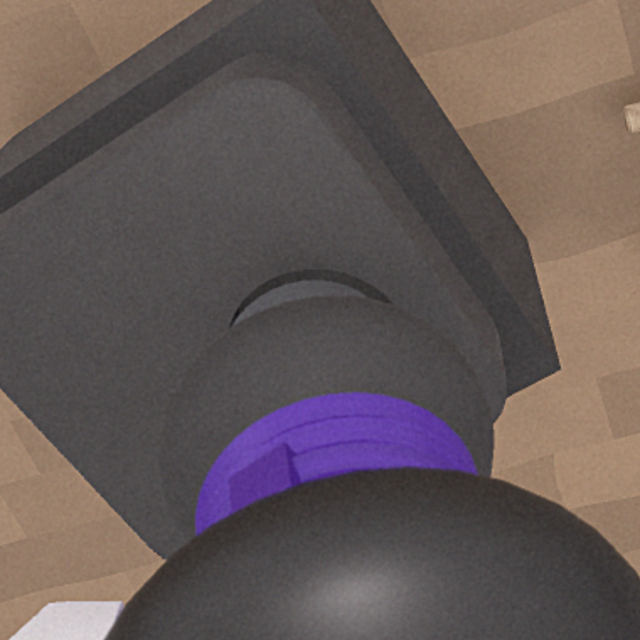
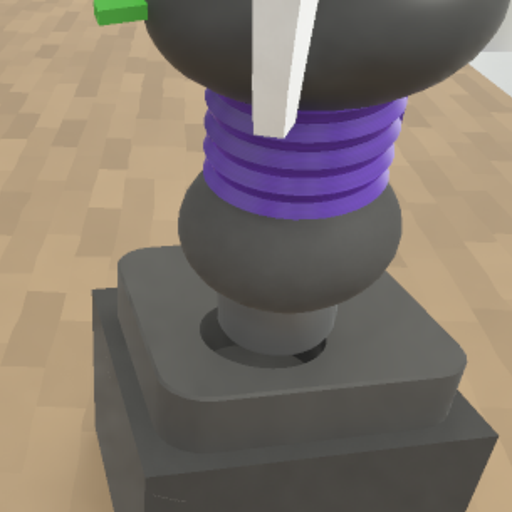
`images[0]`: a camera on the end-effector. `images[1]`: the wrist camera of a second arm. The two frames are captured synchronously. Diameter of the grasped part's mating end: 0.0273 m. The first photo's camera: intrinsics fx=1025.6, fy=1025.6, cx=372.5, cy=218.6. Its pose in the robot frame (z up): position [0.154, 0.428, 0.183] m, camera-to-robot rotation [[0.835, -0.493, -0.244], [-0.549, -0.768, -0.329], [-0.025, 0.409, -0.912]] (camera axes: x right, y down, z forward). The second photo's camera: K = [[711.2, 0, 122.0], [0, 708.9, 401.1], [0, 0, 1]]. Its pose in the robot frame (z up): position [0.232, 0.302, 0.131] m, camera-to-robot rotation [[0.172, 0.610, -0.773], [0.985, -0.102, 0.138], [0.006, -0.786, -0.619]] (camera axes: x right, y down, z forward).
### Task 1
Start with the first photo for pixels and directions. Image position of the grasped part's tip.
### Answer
(309, 353)
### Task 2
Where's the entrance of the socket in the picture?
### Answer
(318, 351)
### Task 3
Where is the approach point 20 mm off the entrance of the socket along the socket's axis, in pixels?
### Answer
(308, 424)
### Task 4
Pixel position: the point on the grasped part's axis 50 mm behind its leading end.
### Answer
(353, 577)
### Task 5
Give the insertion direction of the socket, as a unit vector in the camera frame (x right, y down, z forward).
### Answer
[0.03, -0.41, 0.91]
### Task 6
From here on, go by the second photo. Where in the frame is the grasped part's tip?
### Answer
(274, 317)
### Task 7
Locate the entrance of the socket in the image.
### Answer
(262, 332)
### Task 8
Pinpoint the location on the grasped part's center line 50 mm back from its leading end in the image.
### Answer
(301, 113)
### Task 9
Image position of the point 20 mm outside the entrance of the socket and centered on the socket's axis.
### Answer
(273, 256)
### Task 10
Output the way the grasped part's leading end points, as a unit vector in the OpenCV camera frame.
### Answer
[0.06, 0.67, 0.74]
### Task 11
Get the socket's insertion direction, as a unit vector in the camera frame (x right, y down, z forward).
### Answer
[-0.01, 0.79, 0.62]
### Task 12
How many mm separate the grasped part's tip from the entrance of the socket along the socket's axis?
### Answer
4.0 mm
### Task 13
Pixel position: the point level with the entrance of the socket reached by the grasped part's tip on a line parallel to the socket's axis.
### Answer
(272, 331)
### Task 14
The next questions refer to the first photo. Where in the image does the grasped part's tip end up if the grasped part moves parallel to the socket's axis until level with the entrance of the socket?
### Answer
(311, 340)
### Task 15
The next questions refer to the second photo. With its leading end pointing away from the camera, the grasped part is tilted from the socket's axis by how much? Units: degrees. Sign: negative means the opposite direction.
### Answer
+10
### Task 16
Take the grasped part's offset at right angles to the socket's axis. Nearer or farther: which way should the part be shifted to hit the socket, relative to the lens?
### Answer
Nearer
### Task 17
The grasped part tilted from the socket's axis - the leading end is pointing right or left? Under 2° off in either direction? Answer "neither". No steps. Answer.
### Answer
neither
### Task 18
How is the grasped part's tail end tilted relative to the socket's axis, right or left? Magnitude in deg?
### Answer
left, 1°
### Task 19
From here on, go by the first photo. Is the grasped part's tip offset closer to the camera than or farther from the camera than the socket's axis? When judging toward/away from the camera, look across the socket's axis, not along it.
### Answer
closer
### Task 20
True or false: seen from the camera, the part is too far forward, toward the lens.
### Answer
True
